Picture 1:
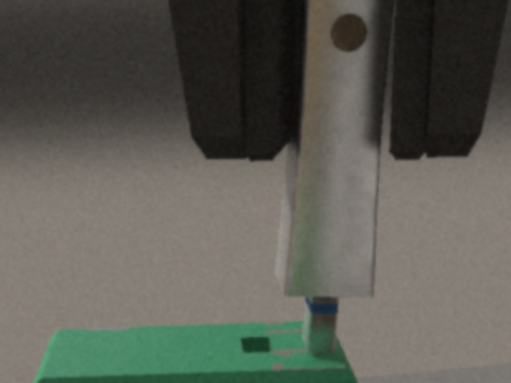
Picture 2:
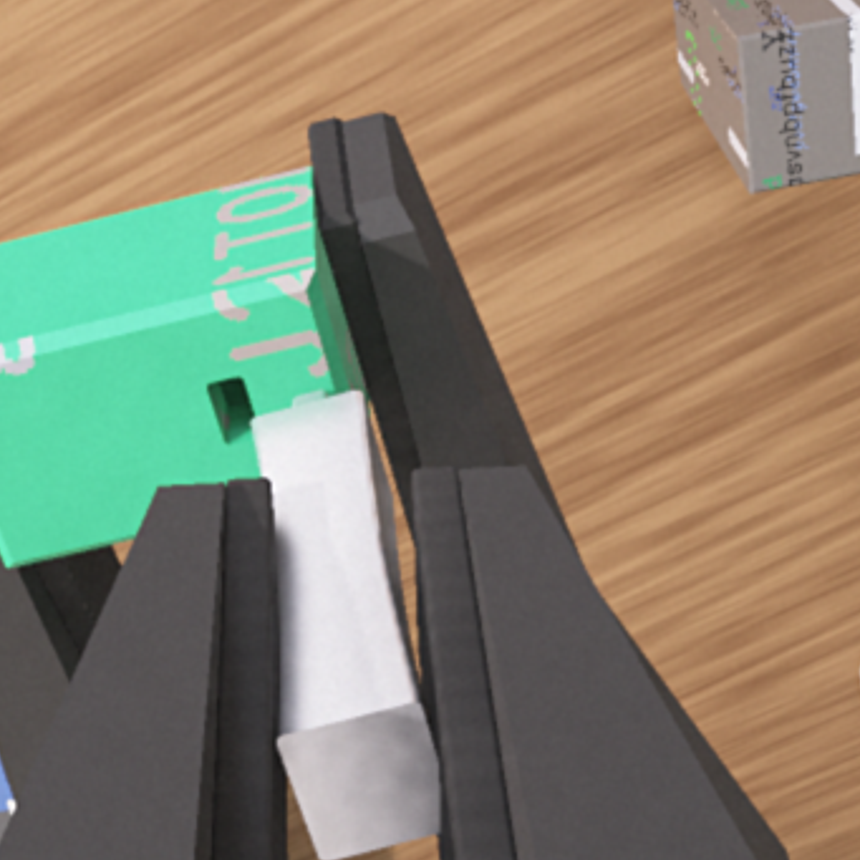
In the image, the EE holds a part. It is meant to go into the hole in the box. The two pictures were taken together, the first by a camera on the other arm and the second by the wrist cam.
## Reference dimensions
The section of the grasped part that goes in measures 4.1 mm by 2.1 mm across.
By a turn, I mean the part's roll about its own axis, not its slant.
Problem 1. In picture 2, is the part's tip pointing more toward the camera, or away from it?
Away
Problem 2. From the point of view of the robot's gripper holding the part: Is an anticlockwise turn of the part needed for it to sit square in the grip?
No
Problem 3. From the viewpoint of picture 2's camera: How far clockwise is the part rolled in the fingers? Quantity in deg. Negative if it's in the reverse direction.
-12
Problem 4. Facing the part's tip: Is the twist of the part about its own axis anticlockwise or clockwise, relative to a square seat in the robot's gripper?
Clockwise
